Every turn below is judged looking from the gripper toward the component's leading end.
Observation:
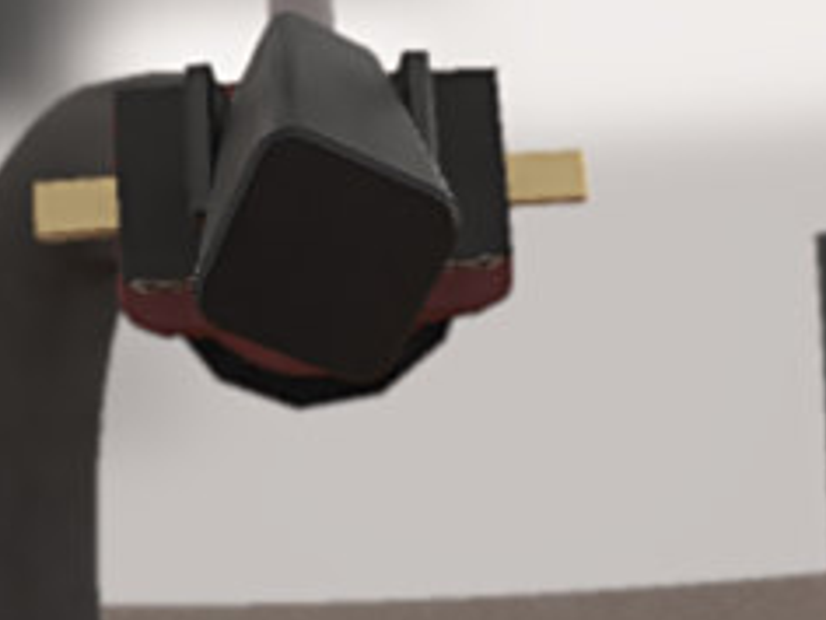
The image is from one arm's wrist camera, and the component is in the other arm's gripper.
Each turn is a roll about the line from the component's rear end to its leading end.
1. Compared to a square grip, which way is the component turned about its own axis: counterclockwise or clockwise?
Counterclockwise

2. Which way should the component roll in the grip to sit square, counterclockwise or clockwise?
Clockwise

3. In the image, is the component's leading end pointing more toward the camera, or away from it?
Toward
